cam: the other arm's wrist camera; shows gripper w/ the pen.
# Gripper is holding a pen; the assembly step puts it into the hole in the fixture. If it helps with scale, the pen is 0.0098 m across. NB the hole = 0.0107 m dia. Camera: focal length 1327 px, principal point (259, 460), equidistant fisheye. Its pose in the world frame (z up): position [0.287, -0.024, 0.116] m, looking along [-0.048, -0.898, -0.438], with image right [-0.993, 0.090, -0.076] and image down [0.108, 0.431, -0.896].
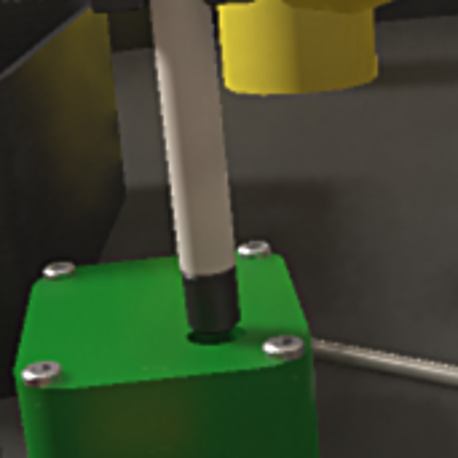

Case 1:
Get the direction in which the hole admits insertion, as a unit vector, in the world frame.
[0.00, 0.00, -1.00]
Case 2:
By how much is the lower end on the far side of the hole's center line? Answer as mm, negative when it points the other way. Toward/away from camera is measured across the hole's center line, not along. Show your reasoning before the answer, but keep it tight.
Lower end at (214, 325), hole at (215, 334)
Gap along the axis ≈ 1.8 mm
Pushed straight in, it lands at (215, 334)
Its miss has a component of 0.0 px to the far side
Scale that way ≈ 1.93 px/mm
Offset = 0.0 / 1.93 = 0.0 mm
Final answer: 0.0
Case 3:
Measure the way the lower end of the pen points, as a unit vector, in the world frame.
[-0.02, -0.08, -1.00]
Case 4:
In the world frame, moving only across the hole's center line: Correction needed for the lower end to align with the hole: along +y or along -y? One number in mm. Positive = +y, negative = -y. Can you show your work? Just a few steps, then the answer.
Move right ≈ 0.0 mm, along [-1.00, 0.03, 0.00]
Move to the far side ≈ 0.0 mm, along [-0.03, -1.00, 0.00]
y: 0.0 × 0.03 + 0.0 × -1.0 = 0.0 mm
Final answer: 0.0
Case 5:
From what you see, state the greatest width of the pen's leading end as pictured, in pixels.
43 px
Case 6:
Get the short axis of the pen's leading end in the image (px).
18 px
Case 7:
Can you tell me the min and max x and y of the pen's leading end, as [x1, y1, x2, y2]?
[193, 316, 236, 334]
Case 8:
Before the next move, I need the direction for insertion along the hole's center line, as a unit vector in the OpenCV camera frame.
[0.08, 0.90, 0.44]
